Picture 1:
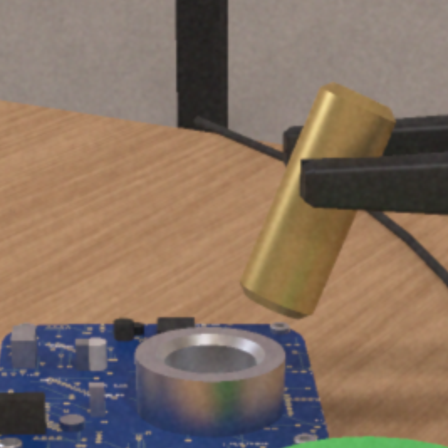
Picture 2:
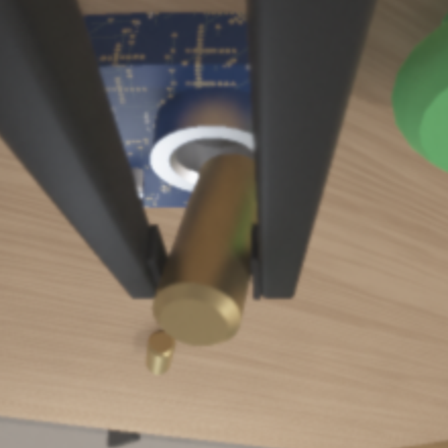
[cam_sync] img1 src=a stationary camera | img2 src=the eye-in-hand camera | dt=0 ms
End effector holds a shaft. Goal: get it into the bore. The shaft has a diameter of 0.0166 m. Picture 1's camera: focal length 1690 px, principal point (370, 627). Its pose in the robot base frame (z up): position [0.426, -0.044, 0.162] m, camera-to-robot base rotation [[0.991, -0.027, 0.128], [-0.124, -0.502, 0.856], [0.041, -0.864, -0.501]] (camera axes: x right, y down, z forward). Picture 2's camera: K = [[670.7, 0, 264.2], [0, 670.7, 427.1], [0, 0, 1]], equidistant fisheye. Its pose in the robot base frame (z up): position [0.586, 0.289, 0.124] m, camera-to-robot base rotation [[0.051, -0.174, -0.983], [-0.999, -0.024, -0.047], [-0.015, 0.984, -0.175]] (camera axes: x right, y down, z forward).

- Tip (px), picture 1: (272, 306)
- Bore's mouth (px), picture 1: (210, 353)
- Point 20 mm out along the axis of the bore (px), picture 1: (209, 261)
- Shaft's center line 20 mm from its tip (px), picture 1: (311, 215)
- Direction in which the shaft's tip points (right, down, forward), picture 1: [-0.41, 0.87, 0.29]
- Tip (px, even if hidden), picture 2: (234, 178)
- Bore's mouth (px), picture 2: (214, 162)
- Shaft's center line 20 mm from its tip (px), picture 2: (219, 233)
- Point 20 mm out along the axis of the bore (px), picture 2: (210, 232)
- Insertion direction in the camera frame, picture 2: [0.01, -0.98, 0.18]
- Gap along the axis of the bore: 12.3 mm
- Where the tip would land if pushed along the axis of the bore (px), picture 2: (236, 135)
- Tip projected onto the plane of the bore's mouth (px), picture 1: (272, 362)

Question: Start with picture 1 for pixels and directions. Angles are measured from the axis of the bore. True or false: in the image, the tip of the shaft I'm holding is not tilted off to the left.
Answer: False

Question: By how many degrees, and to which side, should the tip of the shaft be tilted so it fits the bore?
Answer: 22° to the right

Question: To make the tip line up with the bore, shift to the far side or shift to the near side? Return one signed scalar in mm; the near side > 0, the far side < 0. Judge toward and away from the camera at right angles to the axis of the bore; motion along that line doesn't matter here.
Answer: -4.7

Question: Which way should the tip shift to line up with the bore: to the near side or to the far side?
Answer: Far side

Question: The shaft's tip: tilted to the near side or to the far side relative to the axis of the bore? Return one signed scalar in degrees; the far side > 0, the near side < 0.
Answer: -10

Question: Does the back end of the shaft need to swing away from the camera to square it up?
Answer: No

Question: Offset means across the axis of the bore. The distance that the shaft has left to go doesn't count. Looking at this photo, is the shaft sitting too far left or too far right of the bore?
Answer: It's sitting too far right.

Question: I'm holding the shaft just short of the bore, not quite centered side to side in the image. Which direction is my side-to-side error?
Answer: Rightward.
